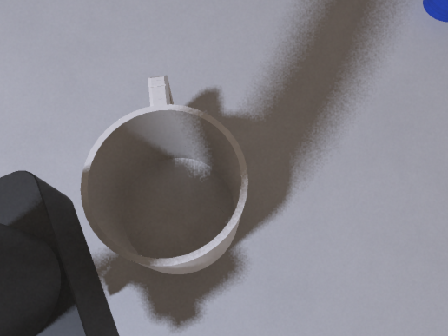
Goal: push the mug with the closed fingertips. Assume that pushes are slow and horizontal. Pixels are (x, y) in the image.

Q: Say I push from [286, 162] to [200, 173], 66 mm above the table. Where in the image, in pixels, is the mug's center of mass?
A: [173, 192]

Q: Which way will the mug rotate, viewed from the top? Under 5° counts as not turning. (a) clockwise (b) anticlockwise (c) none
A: c
